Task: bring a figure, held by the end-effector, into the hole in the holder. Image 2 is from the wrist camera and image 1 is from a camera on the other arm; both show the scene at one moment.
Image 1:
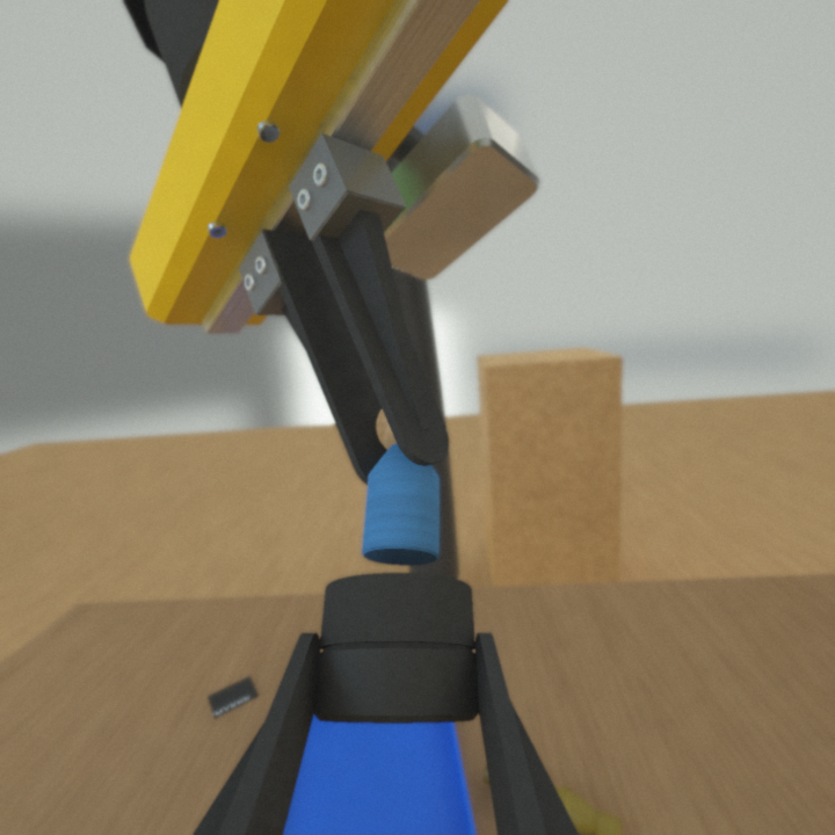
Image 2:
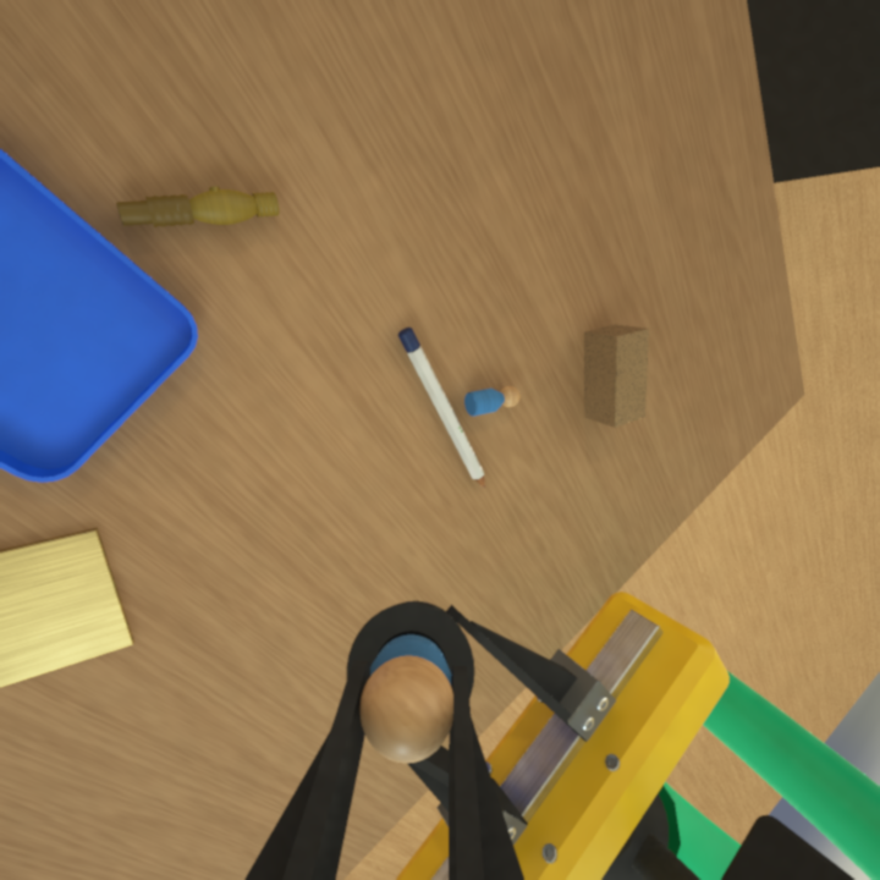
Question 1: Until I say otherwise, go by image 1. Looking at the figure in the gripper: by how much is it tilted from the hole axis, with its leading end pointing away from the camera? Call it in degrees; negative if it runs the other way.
1
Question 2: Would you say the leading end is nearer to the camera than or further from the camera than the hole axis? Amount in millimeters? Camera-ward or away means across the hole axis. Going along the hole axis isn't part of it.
0.2 mm nearer
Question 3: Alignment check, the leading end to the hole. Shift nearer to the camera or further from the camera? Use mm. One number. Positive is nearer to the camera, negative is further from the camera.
-0.2
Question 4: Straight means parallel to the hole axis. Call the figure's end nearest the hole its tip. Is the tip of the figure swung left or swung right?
It's swung left.
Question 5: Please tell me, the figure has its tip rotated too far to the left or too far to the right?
Too far to the left.
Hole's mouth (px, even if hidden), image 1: (399, 588)
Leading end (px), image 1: (400, 557)
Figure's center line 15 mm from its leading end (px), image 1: (403, 494)
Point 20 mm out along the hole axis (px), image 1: (400, 501)
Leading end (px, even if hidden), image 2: (410, 675)
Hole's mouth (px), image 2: (410, 670)
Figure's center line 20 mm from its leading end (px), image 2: (408, 691)
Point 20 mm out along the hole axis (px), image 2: (405, 685)
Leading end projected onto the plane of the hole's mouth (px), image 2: (411, 670)
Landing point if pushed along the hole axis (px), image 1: (399, 588)
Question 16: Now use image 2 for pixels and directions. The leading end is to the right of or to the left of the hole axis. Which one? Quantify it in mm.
0.3 mm right
